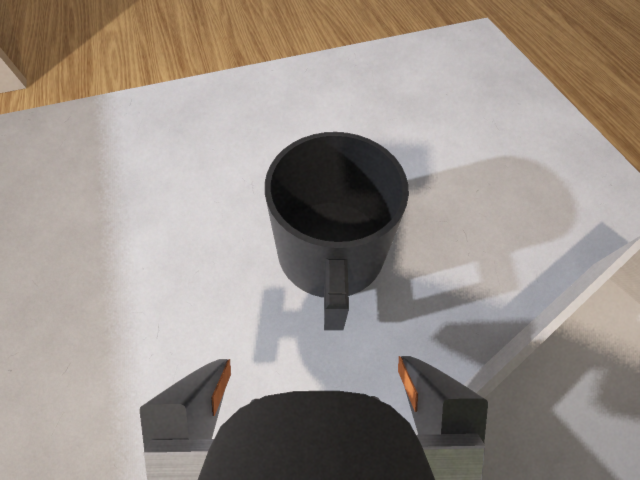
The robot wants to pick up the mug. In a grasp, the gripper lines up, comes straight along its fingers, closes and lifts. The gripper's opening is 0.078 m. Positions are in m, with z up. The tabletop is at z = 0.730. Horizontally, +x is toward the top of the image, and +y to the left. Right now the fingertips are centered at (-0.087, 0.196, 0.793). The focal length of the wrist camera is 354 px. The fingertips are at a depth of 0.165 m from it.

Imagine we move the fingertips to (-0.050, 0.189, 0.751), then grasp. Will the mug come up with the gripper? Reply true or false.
true

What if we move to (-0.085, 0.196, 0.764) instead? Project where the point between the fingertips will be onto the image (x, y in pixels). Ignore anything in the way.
(315, 369)

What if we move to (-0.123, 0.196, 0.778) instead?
(314, 454)

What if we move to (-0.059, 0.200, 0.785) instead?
(309, 310)

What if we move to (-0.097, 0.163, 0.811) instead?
(395, 383)
